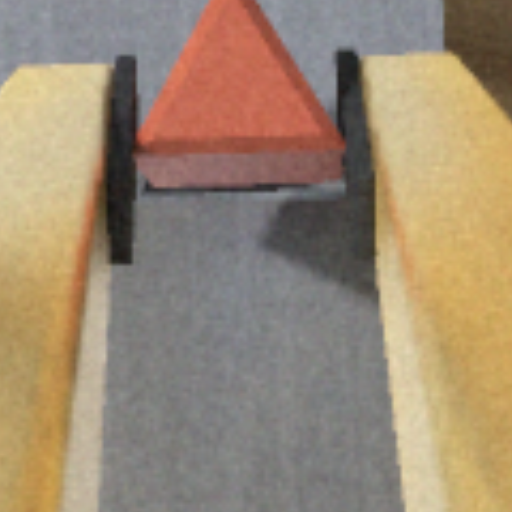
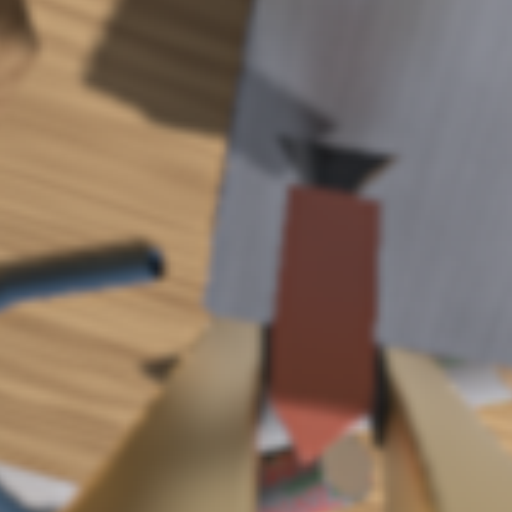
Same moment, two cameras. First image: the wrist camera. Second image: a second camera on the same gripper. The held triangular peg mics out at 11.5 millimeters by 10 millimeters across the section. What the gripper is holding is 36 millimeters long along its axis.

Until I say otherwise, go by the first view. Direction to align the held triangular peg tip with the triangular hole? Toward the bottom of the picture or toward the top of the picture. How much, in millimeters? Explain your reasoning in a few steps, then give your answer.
Tip at (245, 131), triangular hole at (246, 128)
Gap along the axis ≈ 7.9 mm
Pushed straight in, it lands at (247, 139)
Its miss has a component of 11.5 px toward the bottom of the picture
Scale that way ≈ 15.41 px/mm
Offset = 11.5 / 15.41 = 0.7 mm
Answer: 0.7 mm up

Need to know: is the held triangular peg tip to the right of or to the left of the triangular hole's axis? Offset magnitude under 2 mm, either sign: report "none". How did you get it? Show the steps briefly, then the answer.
Tip at (245, 131), triangular hole at (246, 128)
Gap along the axis ≈ 7.9 mm
Pushed straight in, it lands at (247, 139)
Its miss has a component of 0.7 px to the right
Scale that way ≈ 15.3 px/mm
Offset = 0.7 / 15.3 = 0.0 mm
Answer: none
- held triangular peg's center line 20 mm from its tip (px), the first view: (240, 109)
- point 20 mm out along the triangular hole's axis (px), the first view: (241, 106)
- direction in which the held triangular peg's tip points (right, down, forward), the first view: [0.05, 0.20, 0.98]
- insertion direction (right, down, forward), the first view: [0.05, 0.20, 0.98]
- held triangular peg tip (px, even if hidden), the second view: (329, 208)
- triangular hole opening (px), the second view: (332, 174)
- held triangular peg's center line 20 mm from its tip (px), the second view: (321, 321)
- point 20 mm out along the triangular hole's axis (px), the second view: (324, 279)
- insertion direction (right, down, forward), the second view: [0.08, -0.60, 0.80]
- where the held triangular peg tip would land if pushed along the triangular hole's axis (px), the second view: (332, 169)
